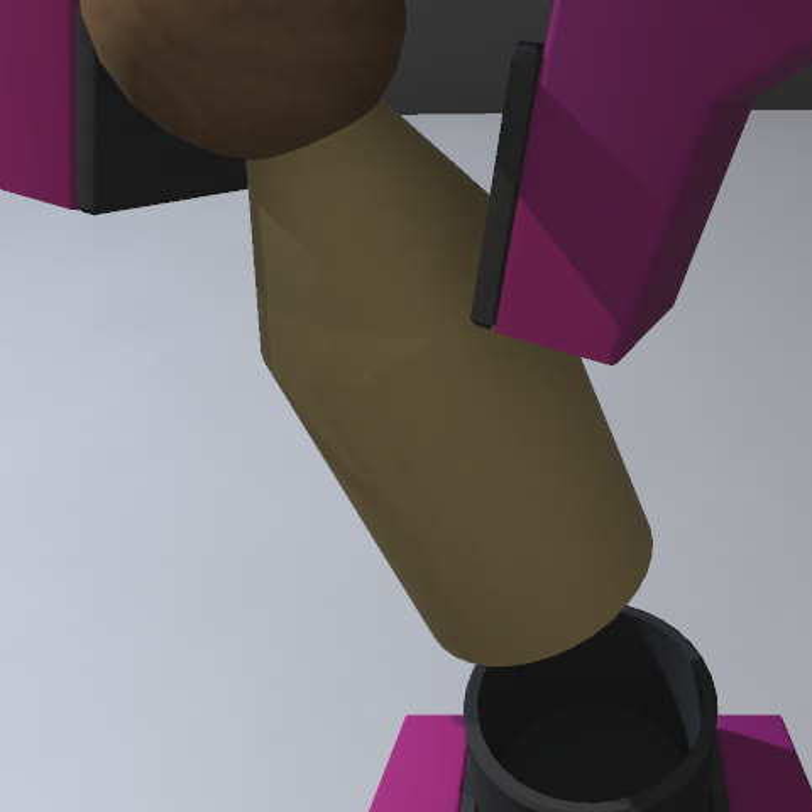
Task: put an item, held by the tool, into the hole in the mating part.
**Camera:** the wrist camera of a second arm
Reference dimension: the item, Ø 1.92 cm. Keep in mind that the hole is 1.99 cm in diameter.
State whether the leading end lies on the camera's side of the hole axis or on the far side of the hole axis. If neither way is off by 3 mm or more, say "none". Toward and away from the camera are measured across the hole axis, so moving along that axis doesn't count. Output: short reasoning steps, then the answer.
Leading end at (540, 574), hole at (590, 697)
Gap along the axis ≈ 14.4 mm
Pushed straight in, it lands at (548, 683)
Its miss has a component of 16.4 px away from the camera
Scale that way ≈ 9.6 px/mm
Offset = 16.4 / 9.6 = 1.7 mm
Final answer: none

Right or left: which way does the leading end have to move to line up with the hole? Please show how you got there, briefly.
Leading end at (540, 574), hole at (590, 697)
Gap along the axis ≈ 14.4 mm
Pushed straight in, it lands at (548, 683)
Its miss has a component of 41.4 px left
Scale that way ≈ 11.3 px/mm
Offset = 41.4 / 11.3 = 3.7 mm
Final answer: right

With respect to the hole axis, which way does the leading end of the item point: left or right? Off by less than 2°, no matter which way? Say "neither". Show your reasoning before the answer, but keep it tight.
Leading end at (540, 574)
30 mm back along its center line: (374, 246)
If it were straight, that would be at (516, 241)
The difference has a component of 147.6 px left
At about 16.06 px/mm, that's 147.6 / 16.06 = 9.2 mm
Its back end leans asin(9.2 / 30) = 18° that way, so its leading end points right
Final answer: right

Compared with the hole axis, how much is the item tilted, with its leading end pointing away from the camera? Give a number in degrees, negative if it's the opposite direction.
-6

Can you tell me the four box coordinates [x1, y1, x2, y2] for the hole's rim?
[477, 608, 703, 803]

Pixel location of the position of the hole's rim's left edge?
(477, 703)

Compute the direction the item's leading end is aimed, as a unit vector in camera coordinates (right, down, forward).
[0.33, 0.79, 0.52]

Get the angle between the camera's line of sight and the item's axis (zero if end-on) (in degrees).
51°

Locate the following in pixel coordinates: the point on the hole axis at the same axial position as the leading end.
(587, 588)

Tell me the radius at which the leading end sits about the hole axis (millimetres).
4.0 mm

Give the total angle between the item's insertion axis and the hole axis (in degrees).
19°
